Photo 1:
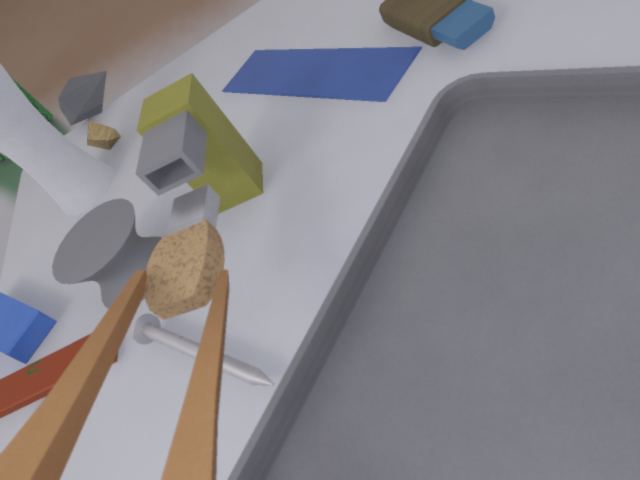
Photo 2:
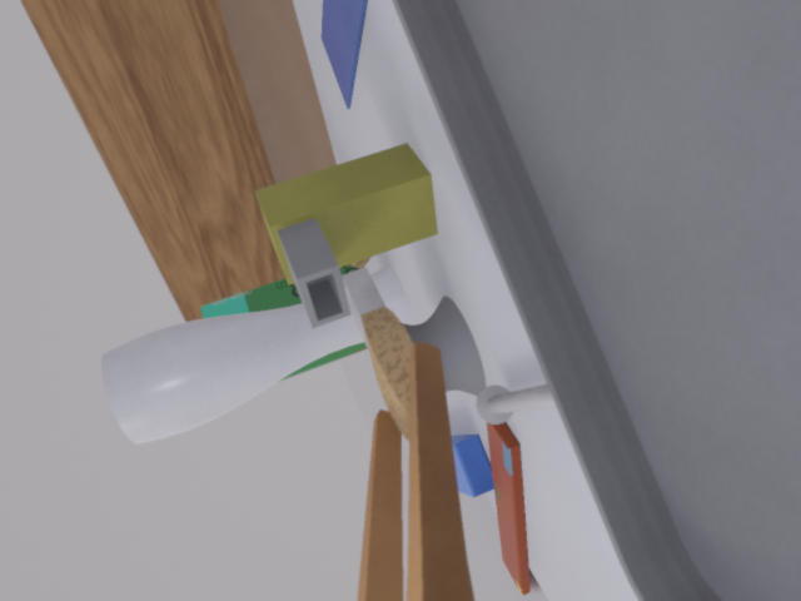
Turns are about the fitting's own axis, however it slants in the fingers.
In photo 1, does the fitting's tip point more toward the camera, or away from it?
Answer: away

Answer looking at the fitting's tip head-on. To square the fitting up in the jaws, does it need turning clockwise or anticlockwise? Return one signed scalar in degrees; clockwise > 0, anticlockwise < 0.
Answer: -29

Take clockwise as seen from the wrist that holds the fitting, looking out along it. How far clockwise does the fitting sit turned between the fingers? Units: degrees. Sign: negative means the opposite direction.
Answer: -29

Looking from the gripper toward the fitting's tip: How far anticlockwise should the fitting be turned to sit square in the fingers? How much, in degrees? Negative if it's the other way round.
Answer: -29

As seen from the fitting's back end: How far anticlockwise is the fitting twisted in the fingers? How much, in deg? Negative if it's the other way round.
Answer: 29

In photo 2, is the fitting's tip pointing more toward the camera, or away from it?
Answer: away
